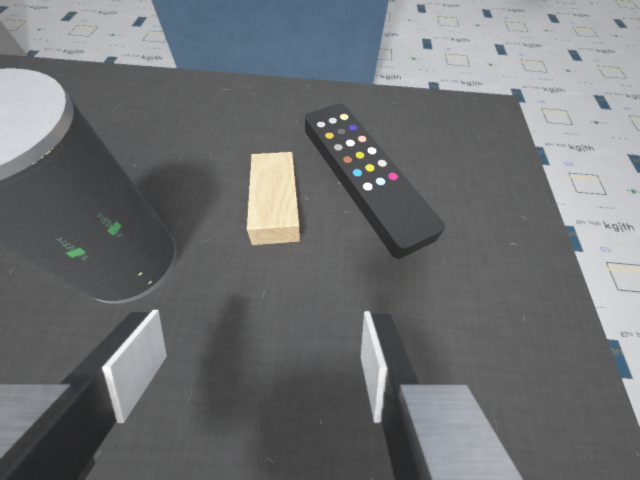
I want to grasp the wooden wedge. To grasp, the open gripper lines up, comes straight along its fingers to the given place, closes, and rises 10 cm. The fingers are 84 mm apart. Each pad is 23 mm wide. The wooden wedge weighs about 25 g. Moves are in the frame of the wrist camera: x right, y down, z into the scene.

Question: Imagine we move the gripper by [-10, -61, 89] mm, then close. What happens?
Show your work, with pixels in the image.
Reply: Open fingertips: [212, 209] and [330, 211]
Their height above the table: 25 mm
Way in: clear.
The fingers overlap it by 9 mm from their tips.
Width at the pads: 36 mm
Once gripped, the pads press on it head-on.
Weight: about 25 g
Center of mass: [273, 201]
The pads can hold that.
Answer: It's held firmly, and lifts cleanly.
